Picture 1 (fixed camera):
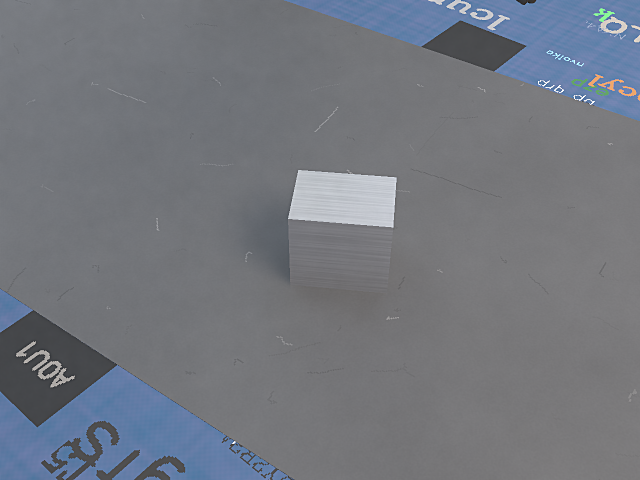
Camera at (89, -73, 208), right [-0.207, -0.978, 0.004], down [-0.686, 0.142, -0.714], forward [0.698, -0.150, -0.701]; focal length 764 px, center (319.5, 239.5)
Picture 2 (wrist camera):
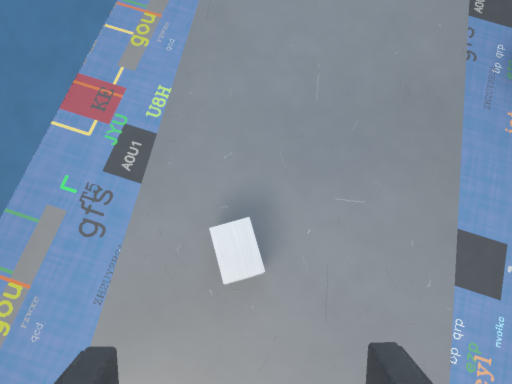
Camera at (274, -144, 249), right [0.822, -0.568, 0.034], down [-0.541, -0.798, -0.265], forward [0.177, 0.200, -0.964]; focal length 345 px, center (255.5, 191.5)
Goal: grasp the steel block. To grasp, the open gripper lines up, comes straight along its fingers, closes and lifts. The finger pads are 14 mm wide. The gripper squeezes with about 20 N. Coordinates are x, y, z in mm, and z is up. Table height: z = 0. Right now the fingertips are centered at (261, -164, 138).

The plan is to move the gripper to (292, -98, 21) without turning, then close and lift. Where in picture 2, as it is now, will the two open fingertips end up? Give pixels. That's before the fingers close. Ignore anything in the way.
(173, 213) and (280, 212)

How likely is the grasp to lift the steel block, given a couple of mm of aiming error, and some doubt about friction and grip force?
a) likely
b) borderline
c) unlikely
b

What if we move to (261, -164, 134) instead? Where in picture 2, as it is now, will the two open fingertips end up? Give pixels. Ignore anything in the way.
(123, 368) and (361, 364)
